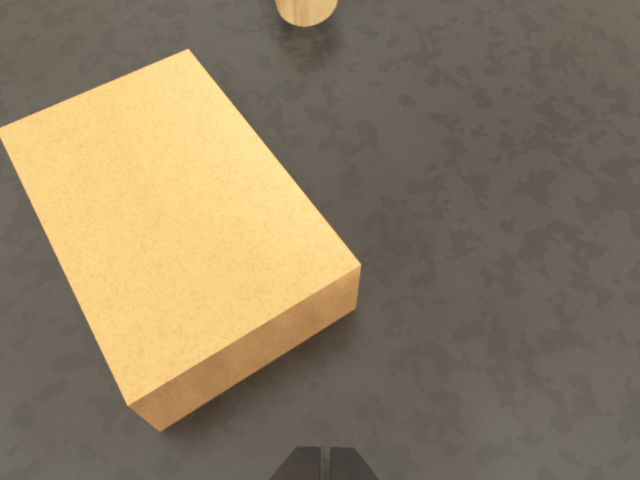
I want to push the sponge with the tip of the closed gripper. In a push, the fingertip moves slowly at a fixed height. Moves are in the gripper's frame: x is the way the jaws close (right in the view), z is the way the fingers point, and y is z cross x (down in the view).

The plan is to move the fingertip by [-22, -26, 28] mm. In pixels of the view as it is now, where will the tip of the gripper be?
[240, 294]

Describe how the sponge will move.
It slides along with almost no turn.
